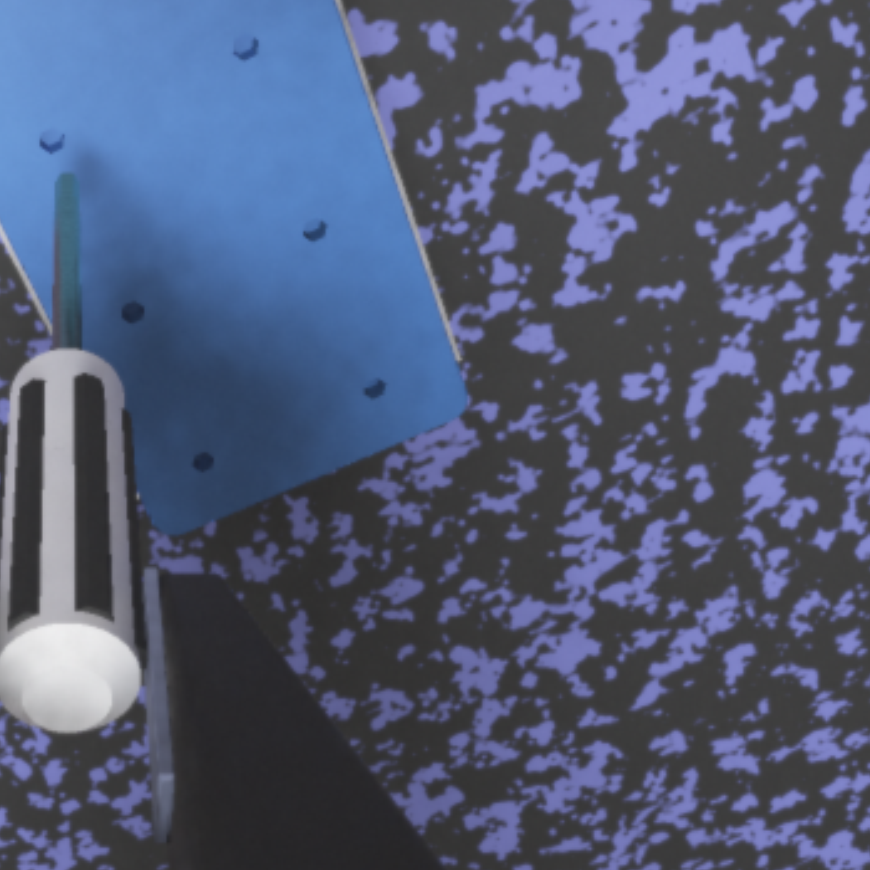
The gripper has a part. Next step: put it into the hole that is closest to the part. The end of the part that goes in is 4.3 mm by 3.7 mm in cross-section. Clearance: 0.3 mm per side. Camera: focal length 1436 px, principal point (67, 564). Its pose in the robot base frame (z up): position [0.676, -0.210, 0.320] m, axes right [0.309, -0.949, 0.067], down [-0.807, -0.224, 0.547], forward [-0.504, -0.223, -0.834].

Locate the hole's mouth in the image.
(51, 140)
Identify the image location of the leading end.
(67, 182)
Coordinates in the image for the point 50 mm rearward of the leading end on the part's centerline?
(67, 322)
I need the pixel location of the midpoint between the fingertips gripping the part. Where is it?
(67, 599)
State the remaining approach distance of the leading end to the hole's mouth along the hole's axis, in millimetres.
24.9 mm
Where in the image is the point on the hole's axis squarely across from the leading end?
(60, 184)
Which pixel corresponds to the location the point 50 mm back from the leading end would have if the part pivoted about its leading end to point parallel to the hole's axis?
(90, 296)
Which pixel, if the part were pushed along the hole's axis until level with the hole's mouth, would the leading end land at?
(58, 138)
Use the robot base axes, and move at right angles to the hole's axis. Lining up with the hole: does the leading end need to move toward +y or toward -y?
+y
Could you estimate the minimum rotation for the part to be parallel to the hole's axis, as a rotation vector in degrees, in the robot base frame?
[2, 6, 0]
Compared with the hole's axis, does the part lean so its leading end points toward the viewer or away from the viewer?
Toward
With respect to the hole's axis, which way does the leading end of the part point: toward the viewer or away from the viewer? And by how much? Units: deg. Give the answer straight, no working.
Toward, 4°
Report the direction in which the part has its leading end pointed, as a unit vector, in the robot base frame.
[0.10, -0.04, -0.99]
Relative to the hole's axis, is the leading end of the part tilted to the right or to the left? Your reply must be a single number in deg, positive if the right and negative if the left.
5
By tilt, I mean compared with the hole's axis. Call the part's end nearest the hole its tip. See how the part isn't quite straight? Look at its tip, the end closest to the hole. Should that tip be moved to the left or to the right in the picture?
Left
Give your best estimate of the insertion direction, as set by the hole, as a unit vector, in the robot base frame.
[0.00, 0.00, -1.00]
